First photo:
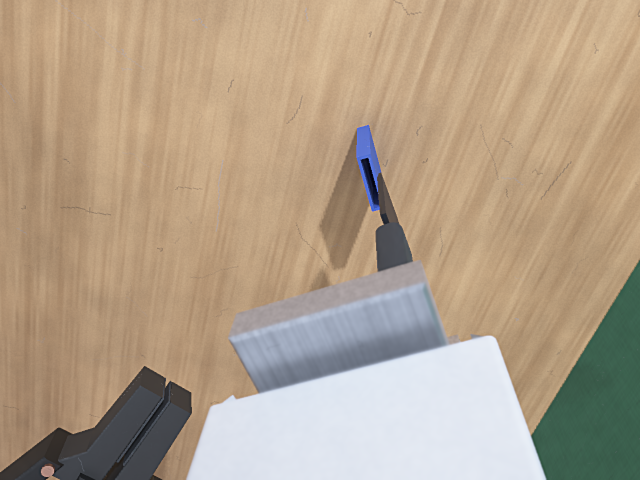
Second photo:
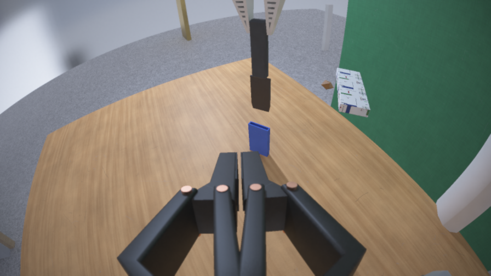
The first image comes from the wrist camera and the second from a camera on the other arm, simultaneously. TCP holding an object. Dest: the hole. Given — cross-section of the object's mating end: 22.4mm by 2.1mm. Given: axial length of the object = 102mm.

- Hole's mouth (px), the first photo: (371, 183)
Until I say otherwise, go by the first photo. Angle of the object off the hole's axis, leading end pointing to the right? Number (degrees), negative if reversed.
0
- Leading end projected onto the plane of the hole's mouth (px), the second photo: (261, 122)
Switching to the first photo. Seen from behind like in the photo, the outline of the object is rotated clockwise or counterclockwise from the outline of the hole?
counterclockwise
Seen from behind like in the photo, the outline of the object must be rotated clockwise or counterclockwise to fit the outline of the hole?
clockwise
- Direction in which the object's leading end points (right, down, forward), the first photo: [0.06, -0.46, 0.89]
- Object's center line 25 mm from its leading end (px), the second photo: (260, 91)
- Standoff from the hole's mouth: 18.8 mm
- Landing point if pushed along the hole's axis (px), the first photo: (385, 177)
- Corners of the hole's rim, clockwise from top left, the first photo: (360, 159), (368, 157), (381, 206), (374, 208)
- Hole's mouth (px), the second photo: (258, 125)
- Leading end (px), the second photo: (260, 109)
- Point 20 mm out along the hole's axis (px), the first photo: (372, 201)
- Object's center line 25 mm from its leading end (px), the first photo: (390, 220)
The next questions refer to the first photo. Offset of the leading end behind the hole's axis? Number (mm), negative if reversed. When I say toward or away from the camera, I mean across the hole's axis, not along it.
-2.1
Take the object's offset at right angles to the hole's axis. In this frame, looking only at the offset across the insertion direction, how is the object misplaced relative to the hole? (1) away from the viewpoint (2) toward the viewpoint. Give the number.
2
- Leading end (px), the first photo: (387, 194)
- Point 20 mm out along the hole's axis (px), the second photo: (258, 112)
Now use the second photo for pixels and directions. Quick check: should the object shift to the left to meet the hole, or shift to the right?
It should shift to the left.
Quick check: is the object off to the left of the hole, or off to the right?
It's off to the right.
